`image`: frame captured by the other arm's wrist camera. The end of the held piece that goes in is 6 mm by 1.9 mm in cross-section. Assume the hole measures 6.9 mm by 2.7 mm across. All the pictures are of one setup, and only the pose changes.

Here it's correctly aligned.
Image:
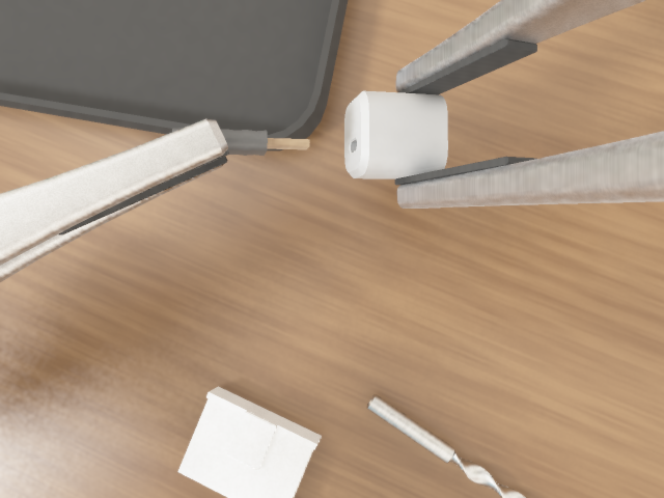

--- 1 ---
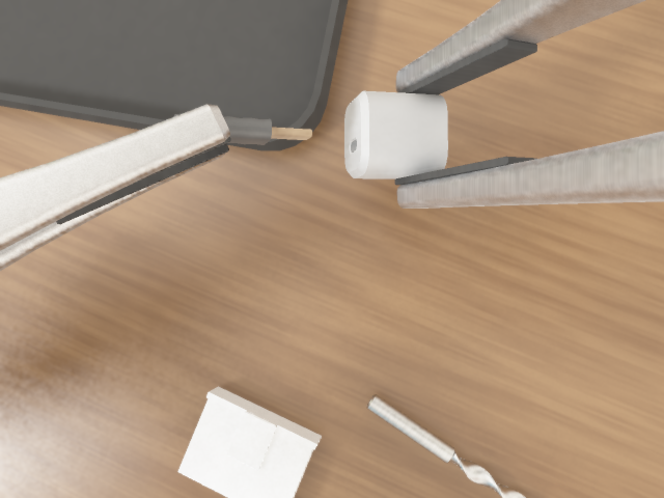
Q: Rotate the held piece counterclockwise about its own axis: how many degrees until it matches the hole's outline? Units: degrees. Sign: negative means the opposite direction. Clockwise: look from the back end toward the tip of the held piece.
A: 0
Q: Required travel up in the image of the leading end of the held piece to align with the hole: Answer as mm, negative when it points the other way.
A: -2
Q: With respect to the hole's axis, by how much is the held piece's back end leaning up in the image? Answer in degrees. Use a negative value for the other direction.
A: +1
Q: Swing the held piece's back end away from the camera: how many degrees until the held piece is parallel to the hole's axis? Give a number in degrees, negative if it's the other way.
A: +6
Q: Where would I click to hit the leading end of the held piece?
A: [308, 134]
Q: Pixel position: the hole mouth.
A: [352, 145]
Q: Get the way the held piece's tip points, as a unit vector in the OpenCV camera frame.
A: [0.94, -0.02, 0.33]

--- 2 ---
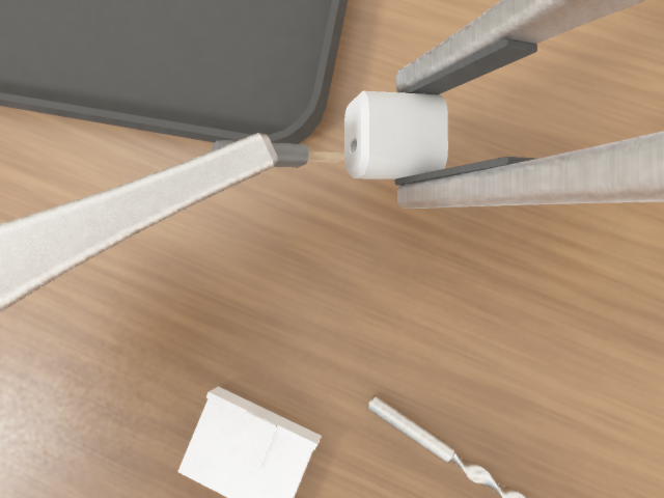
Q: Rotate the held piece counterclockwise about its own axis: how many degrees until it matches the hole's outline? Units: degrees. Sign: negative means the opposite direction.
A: 0
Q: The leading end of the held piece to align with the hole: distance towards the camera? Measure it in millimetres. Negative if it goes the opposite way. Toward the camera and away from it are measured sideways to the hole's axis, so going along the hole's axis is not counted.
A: +2
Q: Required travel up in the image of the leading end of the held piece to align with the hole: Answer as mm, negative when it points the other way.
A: +3
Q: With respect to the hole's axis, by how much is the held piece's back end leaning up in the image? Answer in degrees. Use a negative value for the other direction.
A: +1
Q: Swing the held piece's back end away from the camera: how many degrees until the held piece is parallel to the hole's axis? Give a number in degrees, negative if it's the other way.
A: +8
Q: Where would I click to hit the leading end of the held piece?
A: [340, 157]
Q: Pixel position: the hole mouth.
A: [352, 145]
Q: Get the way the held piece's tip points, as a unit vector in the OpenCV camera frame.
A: [0.93, -0.02, 0.36]

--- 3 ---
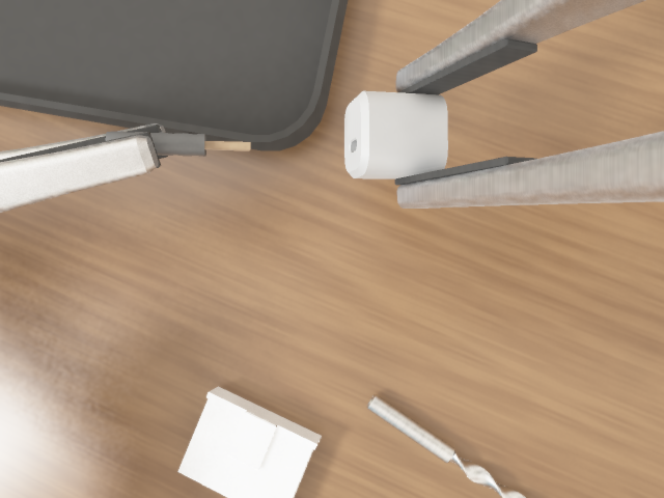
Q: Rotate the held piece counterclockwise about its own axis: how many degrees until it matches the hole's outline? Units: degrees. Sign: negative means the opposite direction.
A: +6
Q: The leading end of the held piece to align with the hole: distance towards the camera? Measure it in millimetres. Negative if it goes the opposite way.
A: +1
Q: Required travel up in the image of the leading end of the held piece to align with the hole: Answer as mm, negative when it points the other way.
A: +1
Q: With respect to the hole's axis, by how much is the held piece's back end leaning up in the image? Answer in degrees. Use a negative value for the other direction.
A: 0
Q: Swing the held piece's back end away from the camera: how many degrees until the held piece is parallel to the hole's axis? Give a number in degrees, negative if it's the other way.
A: -1
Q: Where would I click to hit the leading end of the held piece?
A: [249, 146]
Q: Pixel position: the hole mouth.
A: [352, 145]
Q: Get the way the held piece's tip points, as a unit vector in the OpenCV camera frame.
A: [0.98, -0.01, 0.21]

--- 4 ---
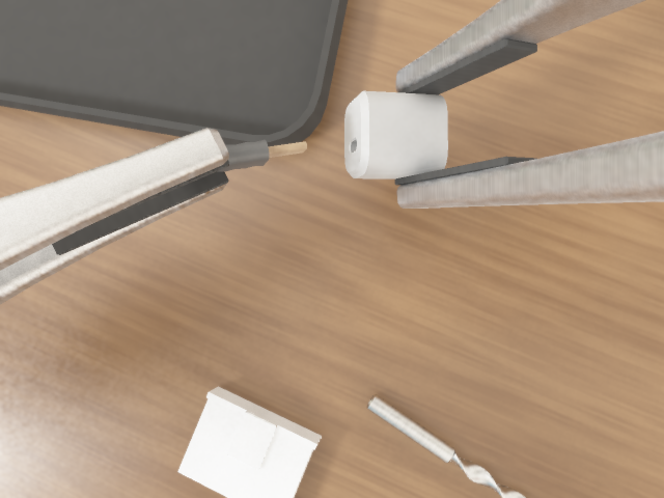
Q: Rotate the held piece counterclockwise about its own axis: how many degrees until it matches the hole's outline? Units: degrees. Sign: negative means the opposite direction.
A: -4
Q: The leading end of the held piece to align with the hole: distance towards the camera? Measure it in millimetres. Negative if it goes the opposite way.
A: +4
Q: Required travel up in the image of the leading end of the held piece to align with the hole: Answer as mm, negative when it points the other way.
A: +1
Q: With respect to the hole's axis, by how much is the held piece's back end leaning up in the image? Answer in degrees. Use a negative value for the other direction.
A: -9
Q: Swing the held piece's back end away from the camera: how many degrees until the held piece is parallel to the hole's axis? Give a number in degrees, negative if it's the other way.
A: +7
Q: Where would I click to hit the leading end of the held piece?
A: [304, 147]
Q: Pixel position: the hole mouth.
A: [352, 145]
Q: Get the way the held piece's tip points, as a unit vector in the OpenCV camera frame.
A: [0.93, -0.20, 0.32]

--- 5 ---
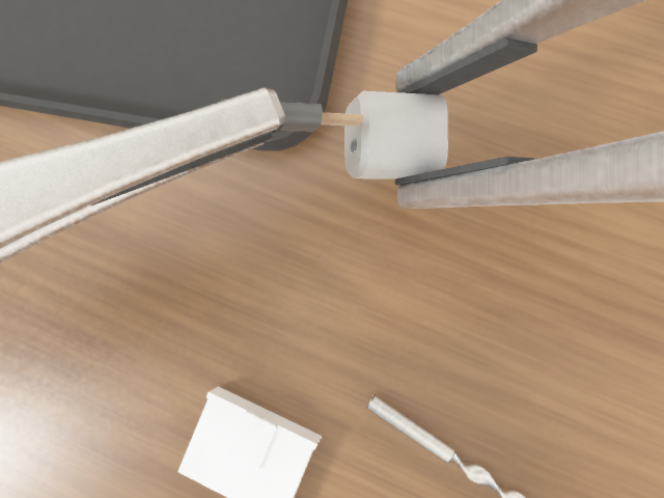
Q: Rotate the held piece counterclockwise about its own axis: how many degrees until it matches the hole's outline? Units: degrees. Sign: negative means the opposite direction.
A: 0
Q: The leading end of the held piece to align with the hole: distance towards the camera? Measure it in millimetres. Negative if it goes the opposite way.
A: -9
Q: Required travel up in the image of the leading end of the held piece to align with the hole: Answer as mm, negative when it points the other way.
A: -6
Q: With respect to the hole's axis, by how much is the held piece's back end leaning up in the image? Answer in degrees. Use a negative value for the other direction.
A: 0
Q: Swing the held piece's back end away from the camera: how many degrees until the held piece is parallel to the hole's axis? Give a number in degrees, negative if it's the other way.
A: +3
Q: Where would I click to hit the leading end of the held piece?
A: [359, 120]
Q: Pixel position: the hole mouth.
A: [352, 145]
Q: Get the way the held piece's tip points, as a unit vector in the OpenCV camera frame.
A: [0.96, -0.02, 0.27]

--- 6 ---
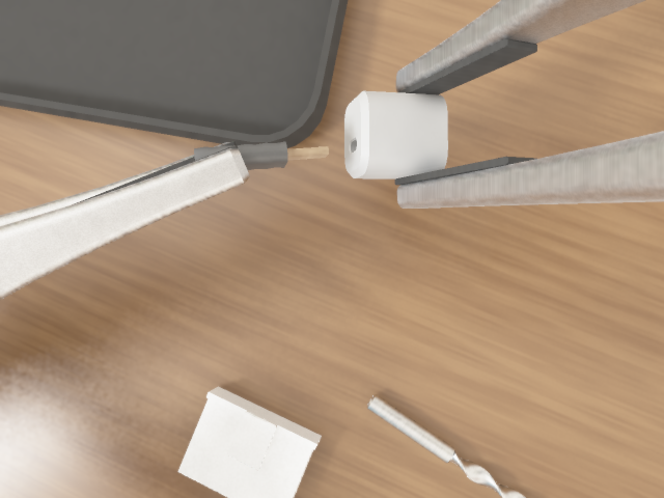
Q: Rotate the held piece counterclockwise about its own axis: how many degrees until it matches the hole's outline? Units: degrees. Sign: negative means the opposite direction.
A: -3
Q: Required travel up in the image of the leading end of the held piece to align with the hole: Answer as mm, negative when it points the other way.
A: +2
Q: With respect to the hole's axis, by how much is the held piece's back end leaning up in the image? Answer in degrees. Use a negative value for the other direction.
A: -5
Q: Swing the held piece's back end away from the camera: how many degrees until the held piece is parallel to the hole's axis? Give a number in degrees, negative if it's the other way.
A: 0
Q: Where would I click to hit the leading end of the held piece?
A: [326, 152]
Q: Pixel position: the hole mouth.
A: [352, 145]
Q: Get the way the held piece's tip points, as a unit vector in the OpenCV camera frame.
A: [0.97, -0.11, 0.21]

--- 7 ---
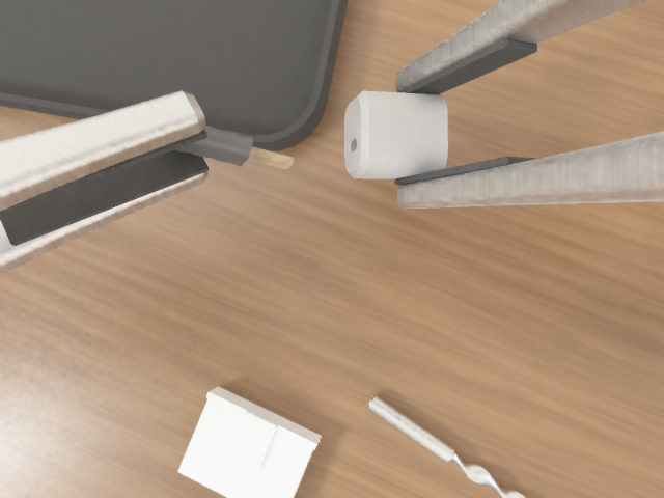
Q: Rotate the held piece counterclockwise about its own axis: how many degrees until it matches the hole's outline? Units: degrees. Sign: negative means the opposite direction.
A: -7
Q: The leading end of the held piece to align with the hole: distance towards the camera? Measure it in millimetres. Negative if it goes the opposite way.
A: -6
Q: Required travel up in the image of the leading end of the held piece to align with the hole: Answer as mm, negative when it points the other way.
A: +5
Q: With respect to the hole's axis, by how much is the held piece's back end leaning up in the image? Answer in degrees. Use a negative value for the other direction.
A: +13
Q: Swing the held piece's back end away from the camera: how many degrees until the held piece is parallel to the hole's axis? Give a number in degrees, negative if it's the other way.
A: +6
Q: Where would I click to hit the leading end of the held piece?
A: [289, 163]
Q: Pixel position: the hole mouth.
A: [352, 145]
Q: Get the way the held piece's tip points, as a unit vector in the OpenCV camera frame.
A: [0.91, 0.19, 0.36]
